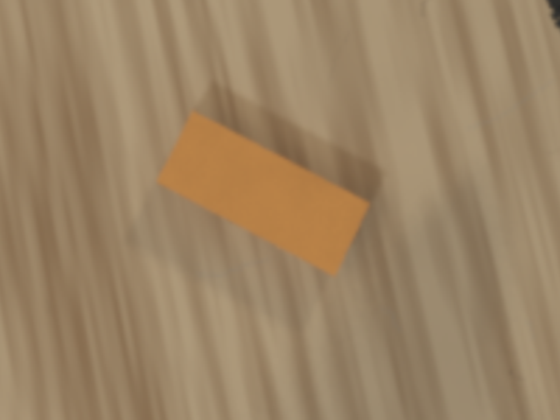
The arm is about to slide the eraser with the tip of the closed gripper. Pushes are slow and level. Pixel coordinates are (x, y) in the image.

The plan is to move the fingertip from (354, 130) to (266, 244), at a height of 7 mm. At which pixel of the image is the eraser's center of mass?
(261, 192)

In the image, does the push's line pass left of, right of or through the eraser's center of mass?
Right of it

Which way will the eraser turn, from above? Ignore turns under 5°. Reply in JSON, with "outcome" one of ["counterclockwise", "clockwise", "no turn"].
{"outcome": "clockwise"}
